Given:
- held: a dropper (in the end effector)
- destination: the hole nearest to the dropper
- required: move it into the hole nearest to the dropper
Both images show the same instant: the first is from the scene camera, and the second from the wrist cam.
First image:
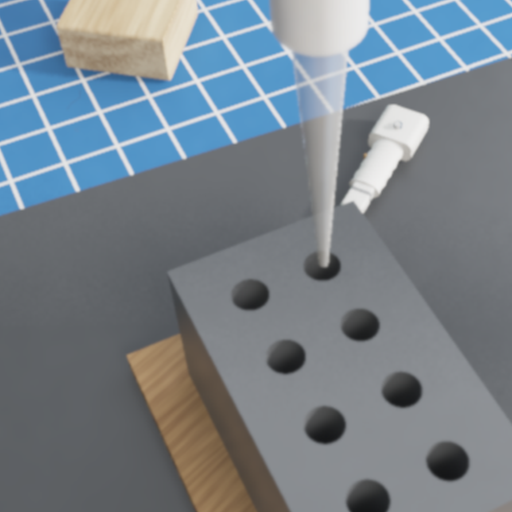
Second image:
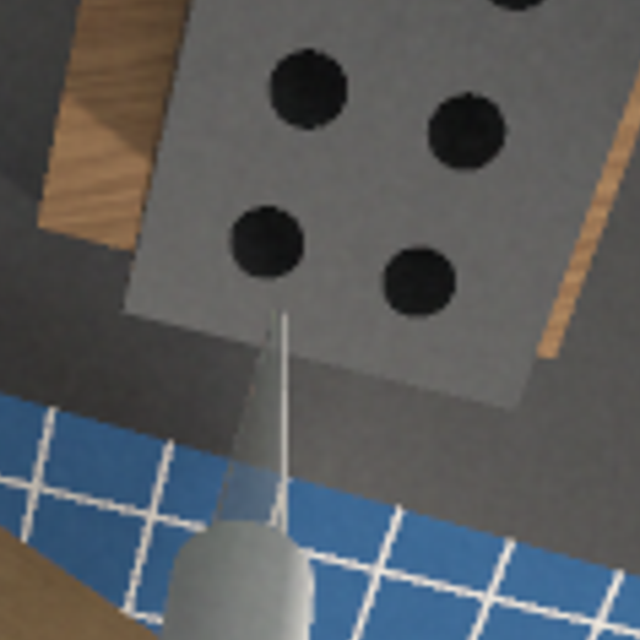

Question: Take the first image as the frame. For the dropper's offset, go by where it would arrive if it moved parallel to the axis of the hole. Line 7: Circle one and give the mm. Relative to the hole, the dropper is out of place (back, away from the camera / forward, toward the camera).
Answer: Forward, toward the camera, 2 mm

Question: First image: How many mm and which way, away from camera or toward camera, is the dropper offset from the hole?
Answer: 2 mm toward the camera.

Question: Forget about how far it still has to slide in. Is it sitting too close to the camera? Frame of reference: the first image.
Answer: Yes

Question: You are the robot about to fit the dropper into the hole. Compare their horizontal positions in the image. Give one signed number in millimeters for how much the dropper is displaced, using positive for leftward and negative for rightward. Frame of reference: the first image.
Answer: +1 mm

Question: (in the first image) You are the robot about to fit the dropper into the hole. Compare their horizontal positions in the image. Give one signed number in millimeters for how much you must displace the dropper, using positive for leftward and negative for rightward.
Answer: -1 mm

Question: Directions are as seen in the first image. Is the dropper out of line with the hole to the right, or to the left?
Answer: left
